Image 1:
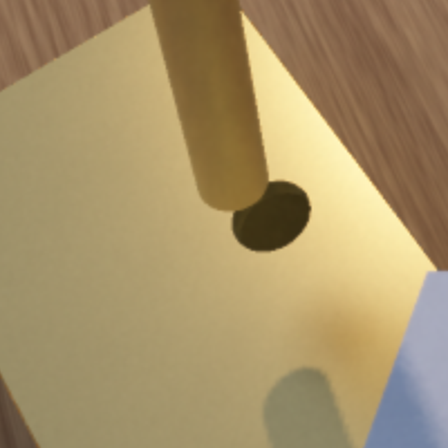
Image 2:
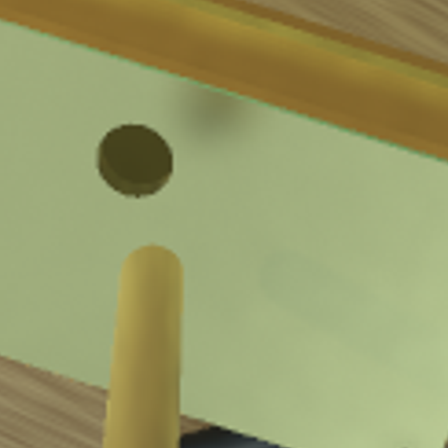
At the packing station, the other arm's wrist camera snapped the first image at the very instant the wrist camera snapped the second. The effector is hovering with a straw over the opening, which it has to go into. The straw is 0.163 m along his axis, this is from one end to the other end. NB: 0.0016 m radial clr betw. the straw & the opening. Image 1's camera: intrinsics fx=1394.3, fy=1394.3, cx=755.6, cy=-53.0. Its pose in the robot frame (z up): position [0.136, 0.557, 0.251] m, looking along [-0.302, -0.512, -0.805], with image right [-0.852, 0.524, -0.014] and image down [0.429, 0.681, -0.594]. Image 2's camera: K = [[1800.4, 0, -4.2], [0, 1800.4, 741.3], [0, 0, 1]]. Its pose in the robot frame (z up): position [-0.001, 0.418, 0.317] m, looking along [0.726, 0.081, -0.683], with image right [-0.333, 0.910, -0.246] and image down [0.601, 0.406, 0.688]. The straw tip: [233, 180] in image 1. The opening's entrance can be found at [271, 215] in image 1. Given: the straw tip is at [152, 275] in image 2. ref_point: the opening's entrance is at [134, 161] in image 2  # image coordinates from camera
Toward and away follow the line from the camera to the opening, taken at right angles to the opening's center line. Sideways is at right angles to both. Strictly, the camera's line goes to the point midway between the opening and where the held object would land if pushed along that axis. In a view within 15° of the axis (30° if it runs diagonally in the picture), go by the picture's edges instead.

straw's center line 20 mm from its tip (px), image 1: [218, 113]
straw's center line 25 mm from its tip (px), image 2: [147, 342]
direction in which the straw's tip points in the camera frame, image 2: [0.09, -0.60, 0.79]
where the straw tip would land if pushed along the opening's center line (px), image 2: [184, 187]
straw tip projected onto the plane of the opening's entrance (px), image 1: [288, 261]

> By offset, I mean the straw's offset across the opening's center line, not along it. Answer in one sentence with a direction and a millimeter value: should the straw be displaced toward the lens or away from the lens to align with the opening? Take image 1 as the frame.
It should be displaced 9.4 mm away from the lens.

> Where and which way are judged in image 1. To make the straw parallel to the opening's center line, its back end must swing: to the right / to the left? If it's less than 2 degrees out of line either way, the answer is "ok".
left

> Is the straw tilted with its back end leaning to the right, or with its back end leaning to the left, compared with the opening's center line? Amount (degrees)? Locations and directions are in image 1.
9.8 degrees right
